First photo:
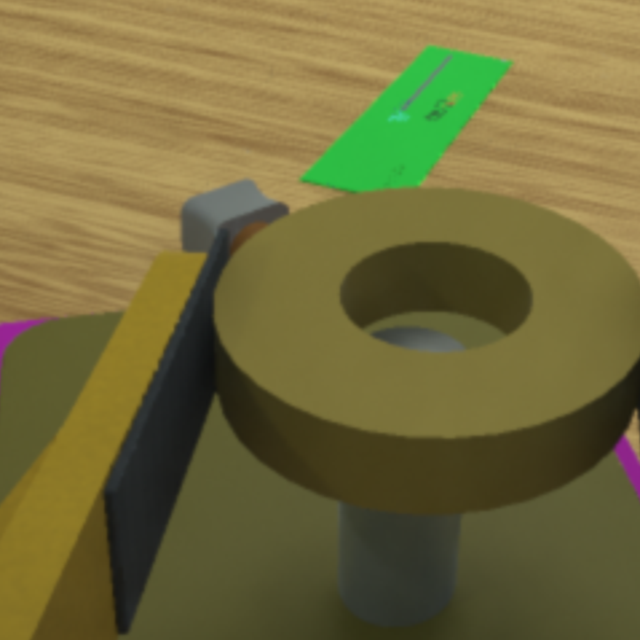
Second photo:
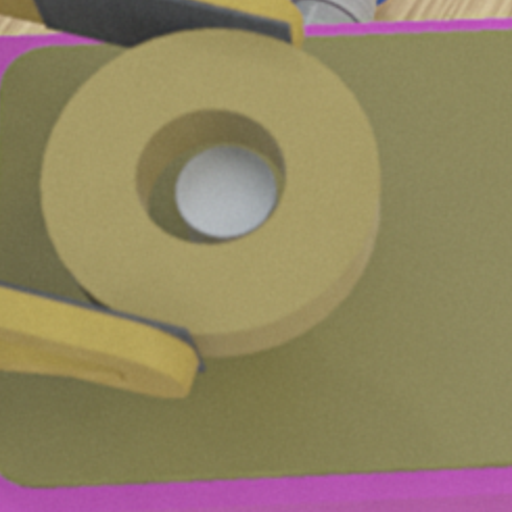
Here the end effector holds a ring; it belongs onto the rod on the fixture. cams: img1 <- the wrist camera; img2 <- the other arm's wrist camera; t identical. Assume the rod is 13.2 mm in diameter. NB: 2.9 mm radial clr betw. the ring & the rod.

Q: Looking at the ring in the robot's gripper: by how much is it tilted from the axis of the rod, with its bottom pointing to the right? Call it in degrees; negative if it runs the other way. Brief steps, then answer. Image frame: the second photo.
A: Bottom at (219, 206)
10 mm back along its center line: (209, 171)
If it were straight, that would be at (209, 171)
The difference has a component of 0.0 px to the right
At about 8.08 px/mm, that's 0.0 / 8.08 = 0.0 mm
Its top leans asin(0.0 / 10) = 0° that way
Answer: 0

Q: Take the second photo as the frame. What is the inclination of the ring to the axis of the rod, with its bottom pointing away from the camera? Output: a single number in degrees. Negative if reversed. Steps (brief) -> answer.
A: If it were straight, the ring would be seen about 27° from end-on
It's seen about 27° from end-on
Its top leans 27 - 27 = 0°
Answer: 0

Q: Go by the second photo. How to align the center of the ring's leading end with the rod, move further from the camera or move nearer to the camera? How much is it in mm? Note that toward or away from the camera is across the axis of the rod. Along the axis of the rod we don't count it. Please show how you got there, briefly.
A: The second photo: bottom at (219, 206), rod at (226, 190)
The first photo: bottom at (433, 365), rod at (408, 365)
Let g be the gap along the axis, d the offset away from the second photo's camera, and s the offset to the right in the second photo
s ≈ -1.4 mm
In the second photo it looks -1.8 mm out along the axis: 0.46 g + 0.89 d + 0.01 s = -1.8
In the first photo it looks 0.0 mm out along the axis: 0.79 g - 0.28 d + 0.54 s = 0.0
Solving: g = 0.2 mm, d = -2.1 mm
Answer: 2.1 mm further
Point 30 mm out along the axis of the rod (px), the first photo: (421, 97)
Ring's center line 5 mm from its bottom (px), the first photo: (435, 325)
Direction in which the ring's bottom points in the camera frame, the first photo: [-0.10, 0.89, 0.45]
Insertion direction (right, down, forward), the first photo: [-0.11, 0.89, 0.45]
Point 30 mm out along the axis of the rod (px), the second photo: (193, 66)
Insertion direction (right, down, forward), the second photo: [-0.01, 0.28, 0.96]
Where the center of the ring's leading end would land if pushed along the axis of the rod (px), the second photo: (219, 207)
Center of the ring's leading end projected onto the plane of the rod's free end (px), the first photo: (433, 367)
